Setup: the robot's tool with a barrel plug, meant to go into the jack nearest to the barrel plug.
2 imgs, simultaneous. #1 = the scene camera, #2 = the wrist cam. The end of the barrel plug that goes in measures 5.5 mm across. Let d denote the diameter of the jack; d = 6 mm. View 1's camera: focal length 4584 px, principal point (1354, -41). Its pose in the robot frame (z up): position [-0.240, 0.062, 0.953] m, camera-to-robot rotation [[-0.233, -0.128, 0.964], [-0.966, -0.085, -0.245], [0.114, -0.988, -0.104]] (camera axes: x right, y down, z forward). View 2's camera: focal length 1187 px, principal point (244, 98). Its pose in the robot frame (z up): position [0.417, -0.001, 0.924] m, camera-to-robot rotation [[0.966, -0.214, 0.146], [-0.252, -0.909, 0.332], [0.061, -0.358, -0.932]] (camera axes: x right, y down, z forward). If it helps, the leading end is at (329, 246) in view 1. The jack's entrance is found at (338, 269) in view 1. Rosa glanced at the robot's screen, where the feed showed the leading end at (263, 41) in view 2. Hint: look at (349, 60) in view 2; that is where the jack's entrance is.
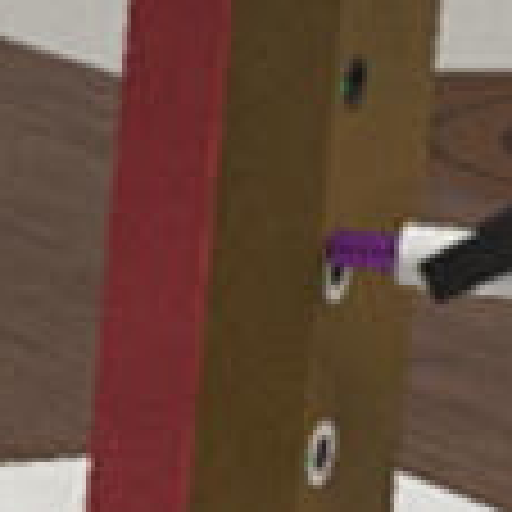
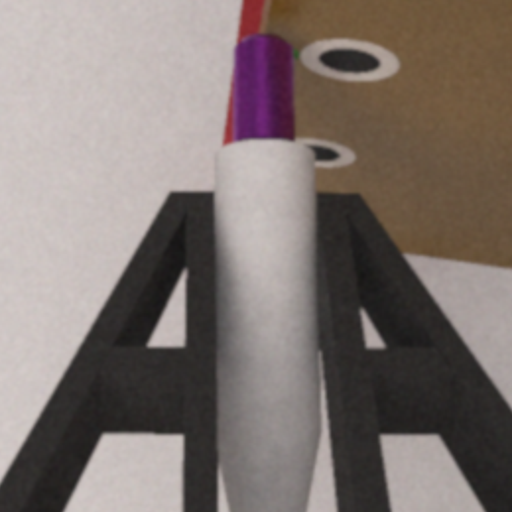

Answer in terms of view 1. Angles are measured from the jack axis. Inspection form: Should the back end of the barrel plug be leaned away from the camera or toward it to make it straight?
The back end should be leaned 7° toward the camera.
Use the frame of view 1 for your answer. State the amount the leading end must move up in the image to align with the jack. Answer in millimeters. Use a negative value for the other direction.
-3.1
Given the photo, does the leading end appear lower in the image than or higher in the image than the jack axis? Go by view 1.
higher
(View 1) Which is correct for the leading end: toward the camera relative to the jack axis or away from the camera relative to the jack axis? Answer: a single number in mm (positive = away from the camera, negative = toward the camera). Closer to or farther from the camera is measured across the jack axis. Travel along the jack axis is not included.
-9.3
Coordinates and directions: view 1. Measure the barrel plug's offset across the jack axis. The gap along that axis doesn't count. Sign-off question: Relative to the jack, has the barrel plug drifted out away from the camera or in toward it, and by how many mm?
In toward the camera, 9.3 mm
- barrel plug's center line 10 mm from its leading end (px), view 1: (397, 254)
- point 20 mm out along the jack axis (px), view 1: (466, 287)
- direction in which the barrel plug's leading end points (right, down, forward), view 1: [-0.99, -0.11, 0.01]
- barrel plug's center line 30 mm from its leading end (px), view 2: (266, 376)
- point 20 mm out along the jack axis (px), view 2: (327, 264)
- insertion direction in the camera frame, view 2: [0.13, -0.92, 0.36]
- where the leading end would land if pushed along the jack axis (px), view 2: (265, 26)
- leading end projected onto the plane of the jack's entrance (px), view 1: (319, 245)
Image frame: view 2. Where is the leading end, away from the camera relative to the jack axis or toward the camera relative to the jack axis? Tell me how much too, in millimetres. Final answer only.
toward, 5.4 mm
